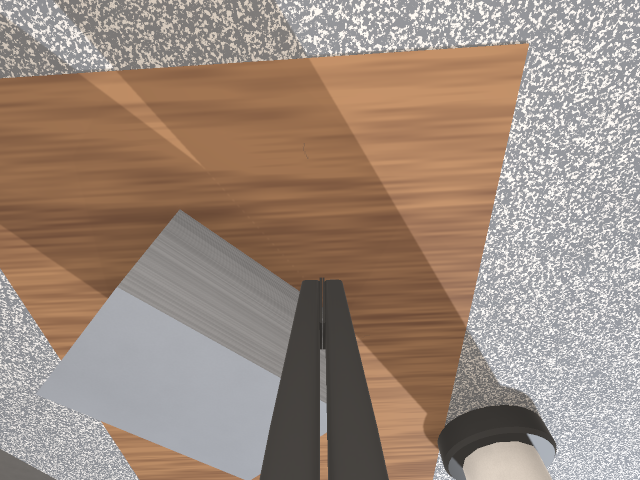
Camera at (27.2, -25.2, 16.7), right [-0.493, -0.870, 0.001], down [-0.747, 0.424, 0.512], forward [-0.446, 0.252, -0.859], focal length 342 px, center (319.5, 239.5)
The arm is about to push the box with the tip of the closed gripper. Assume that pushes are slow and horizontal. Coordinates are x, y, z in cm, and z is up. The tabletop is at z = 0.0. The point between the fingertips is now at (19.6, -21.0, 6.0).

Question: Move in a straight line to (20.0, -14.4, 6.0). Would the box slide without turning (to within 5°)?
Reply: No

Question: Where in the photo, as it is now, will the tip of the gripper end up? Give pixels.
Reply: (189, 342)

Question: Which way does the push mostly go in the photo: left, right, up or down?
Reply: left

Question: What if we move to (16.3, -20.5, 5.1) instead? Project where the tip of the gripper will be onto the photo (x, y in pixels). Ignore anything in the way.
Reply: (347, 330)

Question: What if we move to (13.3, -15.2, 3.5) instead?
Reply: (289, 374)
